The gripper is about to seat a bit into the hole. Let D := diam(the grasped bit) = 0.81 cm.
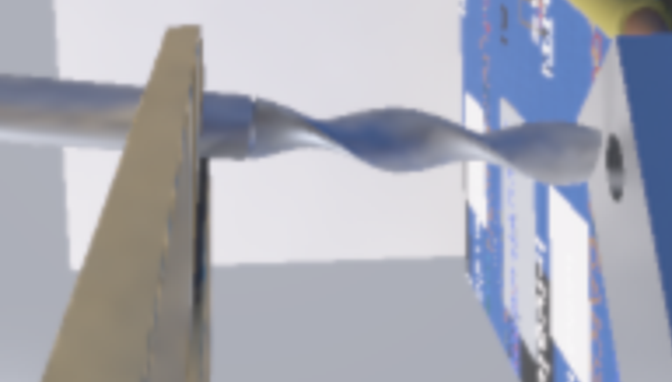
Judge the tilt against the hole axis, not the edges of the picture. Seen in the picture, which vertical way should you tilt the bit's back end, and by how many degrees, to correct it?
Down, 7°

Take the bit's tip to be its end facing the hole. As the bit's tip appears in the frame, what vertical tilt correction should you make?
Tip tilted up

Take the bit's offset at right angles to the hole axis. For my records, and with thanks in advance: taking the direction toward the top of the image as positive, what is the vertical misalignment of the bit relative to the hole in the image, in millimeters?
+1.6 mm

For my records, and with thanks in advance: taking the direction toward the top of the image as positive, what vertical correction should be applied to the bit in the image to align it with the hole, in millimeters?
-1.6 mm

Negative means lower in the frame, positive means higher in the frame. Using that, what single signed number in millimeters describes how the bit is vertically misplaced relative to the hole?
+1.6 mm

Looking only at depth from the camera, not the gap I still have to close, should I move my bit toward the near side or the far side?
Toward the near side.

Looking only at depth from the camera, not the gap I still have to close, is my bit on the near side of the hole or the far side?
It's on the far side.

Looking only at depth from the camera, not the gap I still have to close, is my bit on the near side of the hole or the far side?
It's on the far side.

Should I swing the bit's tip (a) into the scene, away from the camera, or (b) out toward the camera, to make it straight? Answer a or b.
b

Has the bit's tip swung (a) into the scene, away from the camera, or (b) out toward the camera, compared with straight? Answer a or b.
a

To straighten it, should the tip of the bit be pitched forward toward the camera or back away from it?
The tip should be pitched forward toward the camera.
